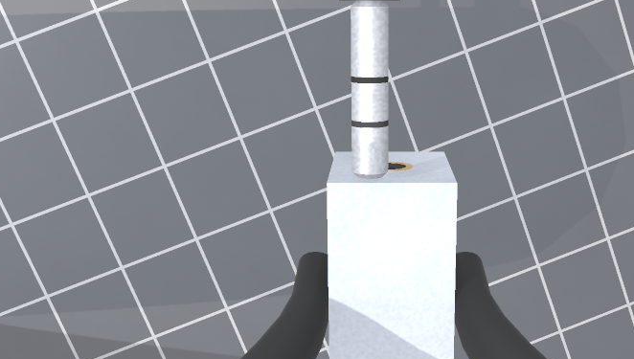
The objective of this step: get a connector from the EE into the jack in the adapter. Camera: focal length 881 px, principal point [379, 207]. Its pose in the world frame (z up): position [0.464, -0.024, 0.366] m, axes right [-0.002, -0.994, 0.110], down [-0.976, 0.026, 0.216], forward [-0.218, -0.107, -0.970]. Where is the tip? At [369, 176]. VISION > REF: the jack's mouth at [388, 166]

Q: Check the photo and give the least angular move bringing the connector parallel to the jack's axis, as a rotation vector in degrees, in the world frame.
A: [0, 0, 0]

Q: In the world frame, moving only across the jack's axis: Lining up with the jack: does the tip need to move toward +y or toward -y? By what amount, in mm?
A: -y, 5.1 mm

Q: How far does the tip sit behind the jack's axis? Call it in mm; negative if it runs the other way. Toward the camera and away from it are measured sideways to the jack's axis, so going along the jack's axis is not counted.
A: -16.3

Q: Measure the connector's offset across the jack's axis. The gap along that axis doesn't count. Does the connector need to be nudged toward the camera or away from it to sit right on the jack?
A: Away from it

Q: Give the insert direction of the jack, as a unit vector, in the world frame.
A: [-1.00, 0.00, -0.02]

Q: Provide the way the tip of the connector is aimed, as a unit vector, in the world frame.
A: [-1.00, 0.00, -0.02]

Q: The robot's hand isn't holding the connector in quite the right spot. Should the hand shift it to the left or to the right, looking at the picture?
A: It should shift it to the right.

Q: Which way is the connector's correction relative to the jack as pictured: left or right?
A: Right

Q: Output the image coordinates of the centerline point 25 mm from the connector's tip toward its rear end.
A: [369, 30]

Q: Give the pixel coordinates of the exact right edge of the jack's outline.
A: [406, 166]

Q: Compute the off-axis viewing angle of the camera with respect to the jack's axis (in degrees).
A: 79 deg

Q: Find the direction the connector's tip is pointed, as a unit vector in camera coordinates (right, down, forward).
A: [0.00, 0.97, 0.23]

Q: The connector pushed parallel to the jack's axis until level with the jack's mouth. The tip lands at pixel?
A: [370, 183]

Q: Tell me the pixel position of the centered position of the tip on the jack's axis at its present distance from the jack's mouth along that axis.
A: [388, 159]
